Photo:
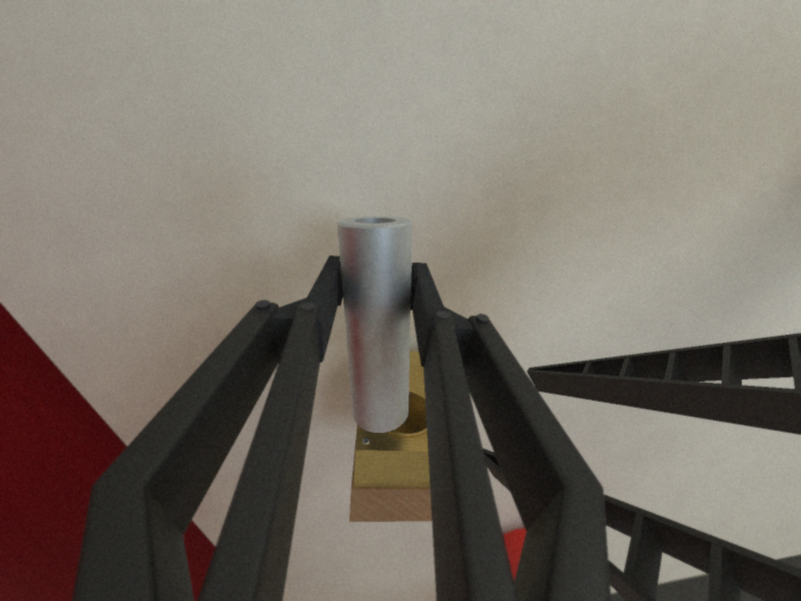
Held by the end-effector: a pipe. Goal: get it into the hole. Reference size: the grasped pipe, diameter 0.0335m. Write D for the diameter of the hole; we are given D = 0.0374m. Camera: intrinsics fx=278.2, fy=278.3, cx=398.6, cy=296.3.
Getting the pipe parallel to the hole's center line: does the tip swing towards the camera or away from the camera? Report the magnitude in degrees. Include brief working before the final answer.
If it were straight, the pipe would be seen about 46° from end-on
It's seen about 45° from end-on
Its rear end leans 46 - 45 = 1° towards the camera, so its tip points away from the camera
So: Towards, 1°

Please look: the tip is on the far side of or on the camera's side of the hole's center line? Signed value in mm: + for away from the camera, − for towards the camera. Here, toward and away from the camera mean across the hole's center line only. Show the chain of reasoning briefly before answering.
Tip at [380, 409], hole at [405, 410]
Gap along the axis ≈ 11.6 mm
Pushed straight in, it lands at [379, 424]
Its miss has a component of 17.1 px towards the camera
Scale that way ≈ 1.21 px/mm
Offset = 17.1 / 1.21 = 14.1 mm
So: -14.1

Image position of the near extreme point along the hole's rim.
[403, 433]

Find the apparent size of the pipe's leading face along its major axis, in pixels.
56 px

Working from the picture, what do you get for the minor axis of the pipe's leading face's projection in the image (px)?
42 px

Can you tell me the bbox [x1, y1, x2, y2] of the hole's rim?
[377, 390, 433, 433]

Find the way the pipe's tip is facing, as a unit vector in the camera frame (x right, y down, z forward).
[0.00, 0.92, 0.39]

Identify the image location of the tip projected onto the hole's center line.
[406, 396]
